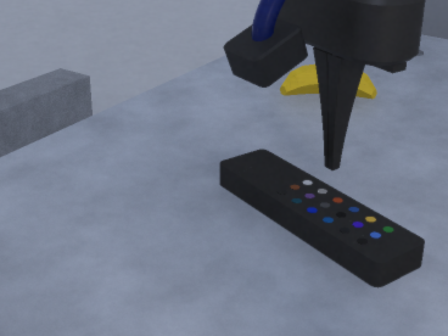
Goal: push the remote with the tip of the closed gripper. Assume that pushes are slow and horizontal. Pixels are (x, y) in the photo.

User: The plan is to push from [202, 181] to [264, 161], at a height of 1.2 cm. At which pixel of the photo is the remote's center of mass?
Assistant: [312, 209]

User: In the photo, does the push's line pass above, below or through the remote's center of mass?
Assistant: Above it

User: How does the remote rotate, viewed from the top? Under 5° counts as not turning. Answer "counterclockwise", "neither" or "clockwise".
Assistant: clockwise
